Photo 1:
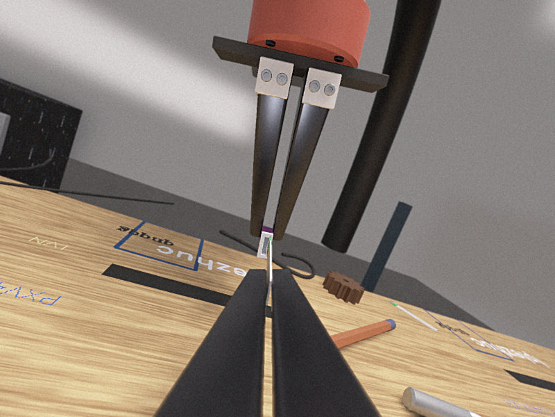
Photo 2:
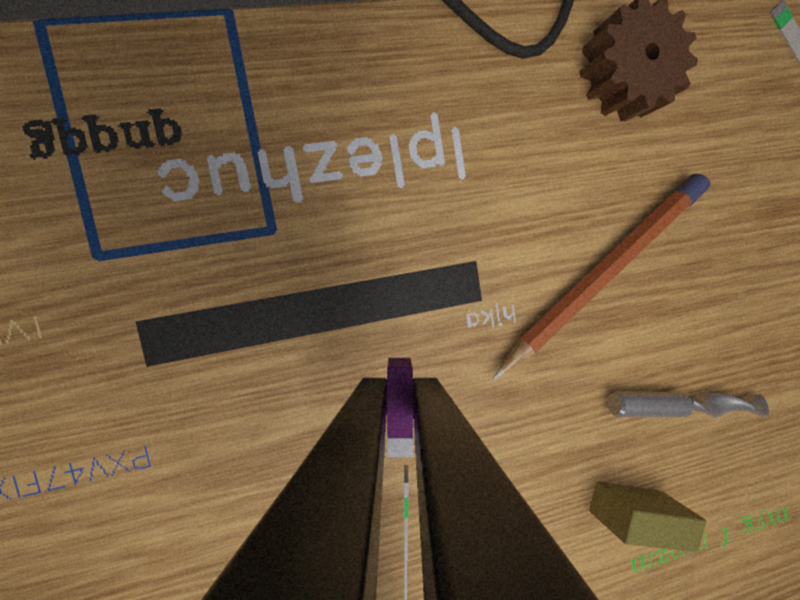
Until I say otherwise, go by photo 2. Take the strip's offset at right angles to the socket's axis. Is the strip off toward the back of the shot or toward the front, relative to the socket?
Toward the front
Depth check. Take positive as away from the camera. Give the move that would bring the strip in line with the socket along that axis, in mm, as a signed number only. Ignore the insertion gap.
+3.4
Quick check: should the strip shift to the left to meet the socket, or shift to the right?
It should shift to the left.
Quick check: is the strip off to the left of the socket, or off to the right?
It's off to the right.
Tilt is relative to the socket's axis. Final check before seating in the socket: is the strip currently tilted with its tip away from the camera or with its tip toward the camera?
It is tilted with its tip 4° toward the camera.
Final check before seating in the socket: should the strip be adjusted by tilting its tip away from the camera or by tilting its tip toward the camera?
It should be adjusted by tilting its tip 4° away from the camera.
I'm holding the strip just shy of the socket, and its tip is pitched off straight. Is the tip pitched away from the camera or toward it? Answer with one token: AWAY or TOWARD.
TOWARD
